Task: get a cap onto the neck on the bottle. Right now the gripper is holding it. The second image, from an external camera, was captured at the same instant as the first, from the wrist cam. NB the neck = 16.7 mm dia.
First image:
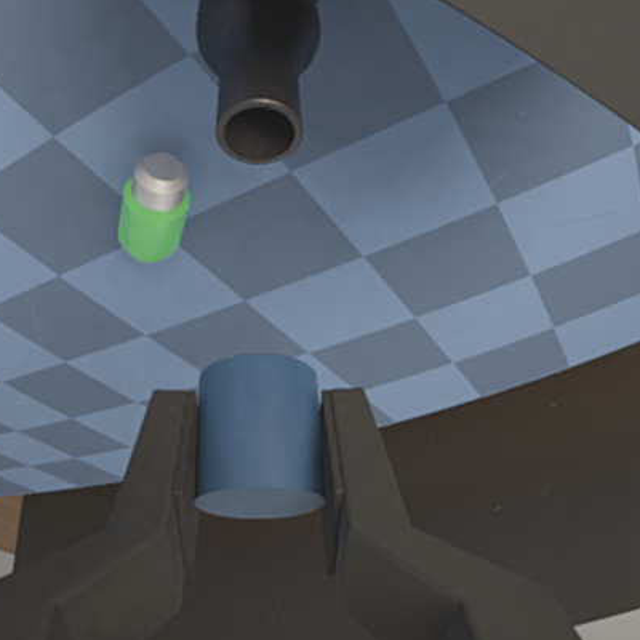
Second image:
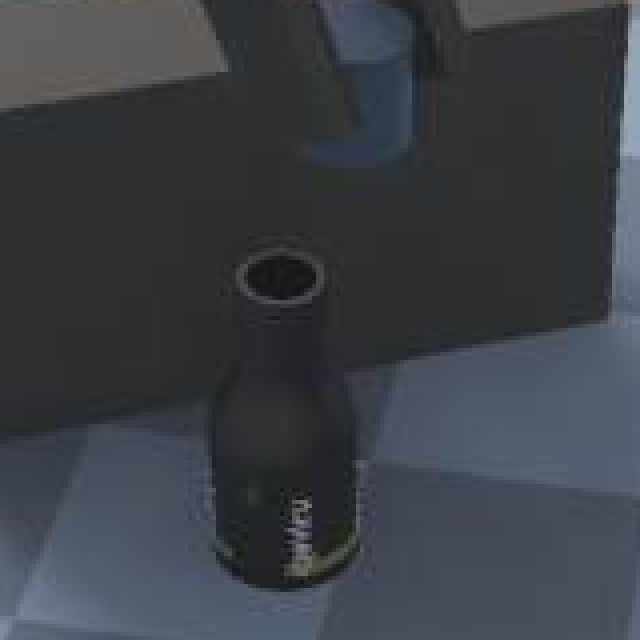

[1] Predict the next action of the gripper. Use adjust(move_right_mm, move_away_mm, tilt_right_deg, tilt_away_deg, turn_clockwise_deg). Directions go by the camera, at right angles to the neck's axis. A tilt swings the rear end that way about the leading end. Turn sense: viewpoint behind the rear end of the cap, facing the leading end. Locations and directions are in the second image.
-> adjust(-12.7, 13.3, -1, 0, 0)
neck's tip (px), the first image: (259, 134)
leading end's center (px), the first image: (258, 379)
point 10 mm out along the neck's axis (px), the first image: (259, 172)
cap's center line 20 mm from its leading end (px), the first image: (259, 491)
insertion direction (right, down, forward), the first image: [-0.01, -0.72, 0.69]
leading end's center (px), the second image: (351, 135)
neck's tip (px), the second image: (281, 277)
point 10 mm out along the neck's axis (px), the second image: (280, 234)
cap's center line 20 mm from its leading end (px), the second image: (353, 39)
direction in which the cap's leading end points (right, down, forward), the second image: [-0.03, 0.77, 0.63]
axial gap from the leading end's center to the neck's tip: 41 mm
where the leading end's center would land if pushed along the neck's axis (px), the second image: (351, 321)
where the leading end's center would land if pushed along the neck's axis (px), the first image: (257, 200)

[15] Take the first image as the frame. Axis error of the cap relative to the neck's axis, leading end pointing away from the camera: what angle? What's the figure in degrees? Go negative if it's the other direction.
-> -1
